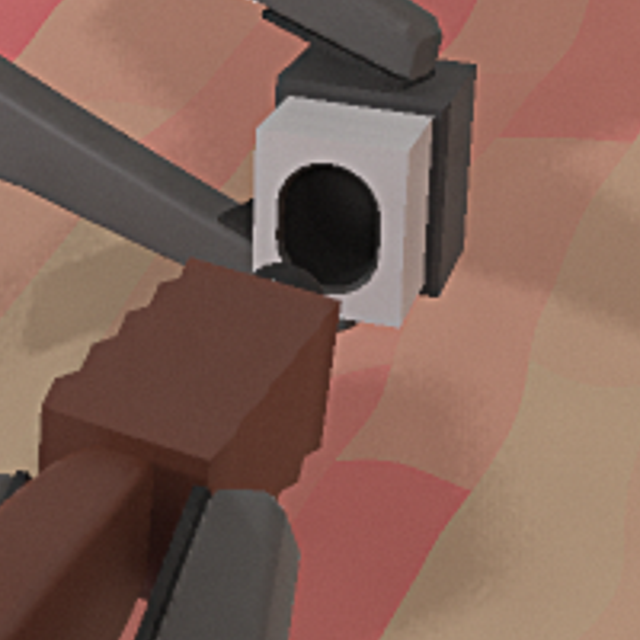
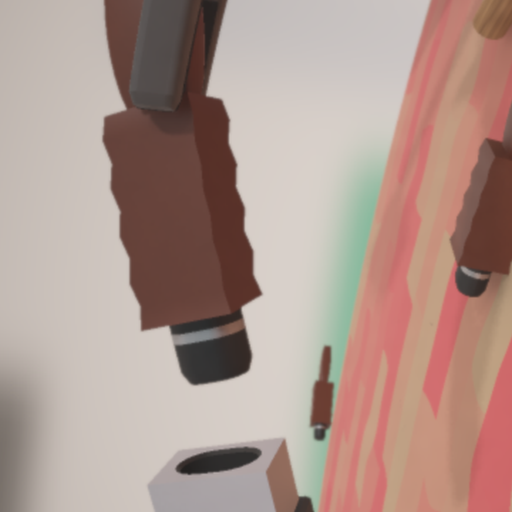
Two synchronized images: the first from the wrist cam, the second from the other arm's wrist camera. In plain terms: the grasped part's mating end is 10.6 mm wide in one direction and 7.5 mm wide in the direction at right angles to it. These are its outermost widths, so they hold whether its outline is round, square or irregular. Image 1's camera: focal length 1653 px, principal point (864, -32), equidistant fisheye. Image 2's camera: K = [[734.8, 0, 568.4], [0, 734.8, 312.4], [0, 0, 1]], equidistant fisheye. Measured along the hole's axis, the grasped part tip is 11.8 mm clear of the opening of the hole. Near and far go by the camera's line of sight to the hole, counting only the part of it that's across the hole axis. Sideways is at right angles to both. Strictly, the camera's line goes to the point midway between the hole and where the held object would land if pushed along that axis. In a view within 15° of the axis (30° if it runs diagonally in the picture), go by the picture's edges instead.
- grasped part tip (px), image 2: (219, 376)
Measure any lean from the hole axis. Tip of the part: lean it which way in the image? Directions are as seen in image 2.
Left
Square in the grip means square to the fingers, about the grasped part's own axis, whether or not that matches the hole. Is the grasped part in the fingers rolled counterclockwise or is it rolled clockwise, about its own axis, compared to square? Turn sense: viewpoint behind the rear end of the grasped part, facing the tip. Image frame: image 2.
clockwise
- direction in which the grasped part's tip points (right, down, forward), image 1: [-0.01, -0.17, 0.99]
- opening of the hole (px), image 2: (218, 460)
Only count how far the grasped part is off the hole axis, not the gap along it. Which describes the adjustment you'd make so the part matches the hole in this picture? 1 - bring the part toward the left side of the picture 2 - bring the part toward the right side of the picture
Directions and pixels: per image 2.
1
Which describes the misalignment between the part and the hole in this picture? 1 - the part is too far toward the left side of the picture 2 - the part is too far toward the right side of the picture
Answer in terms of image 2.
2
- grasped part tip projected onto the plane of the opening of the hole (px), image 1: (326, 260)
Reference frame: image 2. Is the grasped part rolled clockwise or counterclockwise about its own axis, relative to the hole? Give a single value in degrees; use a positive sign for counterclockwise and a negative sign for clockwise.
-6
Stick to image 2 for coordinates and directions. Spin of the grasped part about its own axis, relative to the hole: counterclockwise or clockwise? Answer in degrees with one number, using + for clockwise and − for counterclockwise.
6
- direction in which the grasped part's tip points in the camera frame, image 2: [0.15, 0.96, 0.22]
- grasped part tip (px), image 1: (289, 313)
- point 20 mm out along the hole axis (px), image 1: (260, 322)
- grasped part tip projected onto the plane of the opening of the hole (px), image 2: (237, 458)
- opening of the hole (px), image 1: (327, 230)
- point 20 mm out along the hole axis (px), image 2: (188, 319)
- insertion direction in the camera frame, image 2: [0.11, 0.98, 0.18]
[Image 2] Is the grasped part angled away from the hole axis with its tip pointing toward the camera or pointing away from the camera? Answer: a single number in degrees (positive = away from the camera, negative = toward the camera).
1
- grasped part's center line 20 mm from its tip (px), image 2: (185, 230)
